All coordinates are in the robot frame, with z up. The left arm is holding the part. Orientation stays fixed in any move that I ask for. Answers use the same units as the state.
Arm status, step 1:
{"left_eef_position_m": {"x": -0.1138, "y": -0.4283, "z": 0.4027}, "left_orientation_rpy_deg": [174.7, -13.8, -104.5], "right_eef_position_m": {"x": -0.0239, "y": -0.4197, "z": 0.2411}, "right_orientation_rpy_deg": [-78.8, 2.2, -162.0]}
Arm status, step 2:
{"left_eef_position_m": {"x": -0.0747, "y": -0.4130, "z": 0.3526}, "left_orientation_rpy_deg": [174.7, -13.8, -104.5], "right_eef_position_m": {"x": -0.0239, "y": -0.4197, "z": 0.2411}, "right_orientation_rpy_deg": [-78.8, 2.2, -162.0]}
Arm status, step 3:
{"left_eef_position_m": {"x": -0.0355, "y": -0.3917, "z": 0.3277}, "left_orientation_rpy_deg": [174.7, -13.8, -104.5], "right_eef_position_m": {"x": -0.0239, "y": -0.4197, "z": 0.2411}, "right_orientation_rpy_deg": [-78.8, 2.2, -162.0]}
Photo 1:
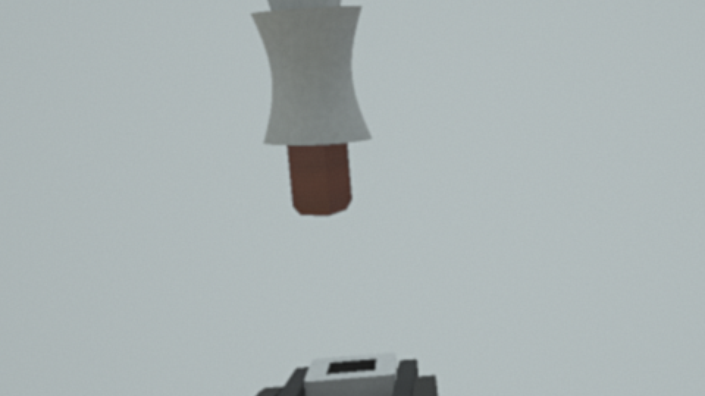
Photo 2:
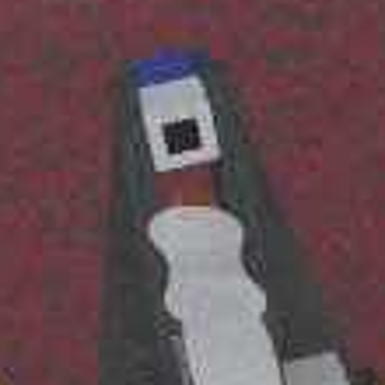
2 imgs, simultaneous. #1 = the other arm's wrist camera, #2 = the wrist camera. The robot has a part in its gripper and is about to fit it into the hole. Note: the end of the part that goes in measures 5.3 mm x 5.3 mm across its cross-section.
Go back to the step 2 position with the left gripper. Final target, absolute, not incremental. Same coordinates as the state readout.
{"x": -0.0747, "y": -0.4130, "z": 0.3526}

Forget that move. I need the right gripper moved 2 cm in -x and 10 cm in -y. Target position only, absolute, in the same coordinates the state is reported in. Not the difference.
{"x": -0.0439, "y": -0.5197, "z": 0.2411}

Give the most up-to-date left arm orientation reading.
[174.7, -13.8, -104.5]
